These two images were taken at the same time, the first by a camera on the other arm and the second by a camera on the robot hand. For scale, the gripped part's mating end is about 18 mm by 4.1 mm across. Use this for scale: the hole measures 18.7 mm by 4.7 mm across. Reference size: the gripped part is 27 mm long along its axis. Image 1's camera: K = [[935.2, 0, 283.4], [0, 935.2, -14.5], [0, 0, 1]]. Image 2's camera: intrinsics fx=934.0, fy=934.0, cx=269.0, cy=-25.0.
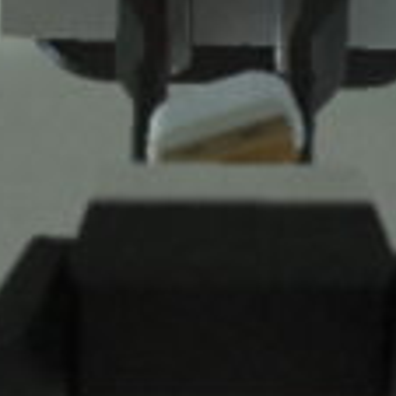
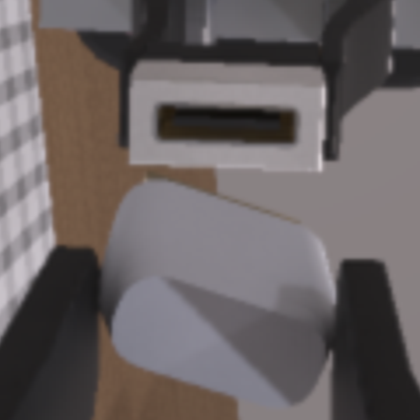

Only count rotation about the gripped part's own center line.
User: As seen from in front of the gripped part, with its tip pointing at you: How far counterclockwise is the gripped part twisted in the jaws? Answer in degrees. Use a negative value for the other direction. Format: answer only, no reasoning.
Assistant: 18
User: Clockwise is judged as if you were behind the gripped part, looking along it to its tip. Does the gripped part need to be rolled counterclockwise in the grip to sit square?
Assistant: yes
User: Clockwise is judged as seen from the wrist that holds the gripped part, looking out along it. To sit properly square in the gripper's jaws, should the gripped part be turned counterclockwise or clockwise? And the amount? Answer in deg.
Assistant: 18° counterclockwise
